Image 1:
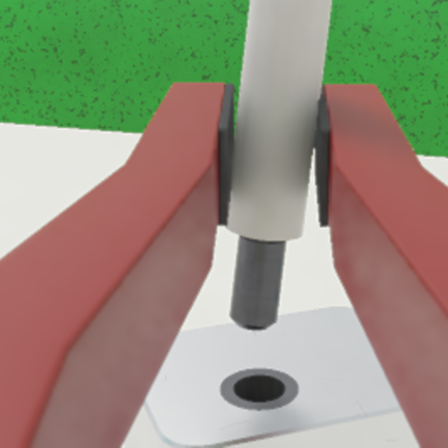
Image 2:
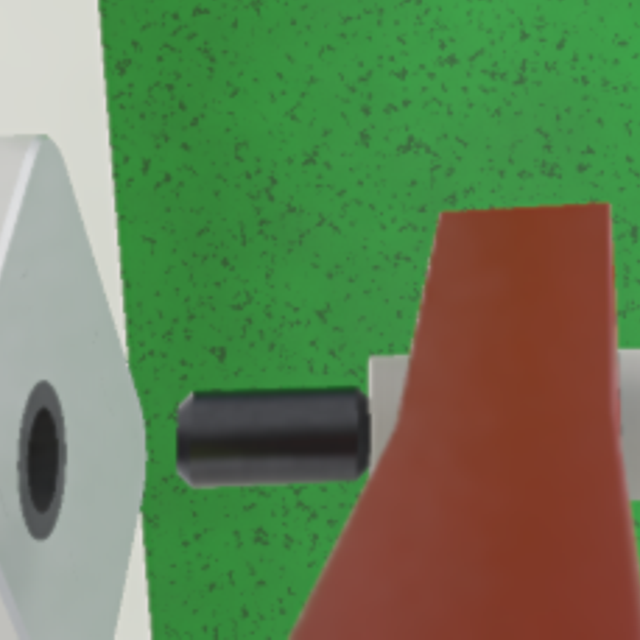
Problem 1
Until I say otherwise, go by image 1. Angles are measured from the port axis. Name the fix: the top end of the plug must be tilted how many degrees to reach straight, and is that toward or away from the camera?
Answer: 7.4 degrees toward the camera
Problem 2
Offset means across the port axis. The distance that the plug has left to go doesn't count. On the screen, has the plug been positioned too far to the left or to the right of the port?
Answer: It has been positioned too far to the left.
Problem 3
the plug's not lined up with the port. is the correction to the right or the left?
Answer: to the right
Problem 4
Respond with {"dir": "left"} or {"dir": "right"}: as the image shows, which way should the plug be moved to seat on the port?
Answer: {"dir": "right"}
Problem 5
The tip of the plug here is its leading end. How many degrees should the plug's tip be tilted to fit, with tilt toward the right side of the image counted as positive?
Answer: 6.3°
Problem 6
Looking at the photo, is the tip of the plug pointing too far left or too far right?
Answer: It's pointing too far left.
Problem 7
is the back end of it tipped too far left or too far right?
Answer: right
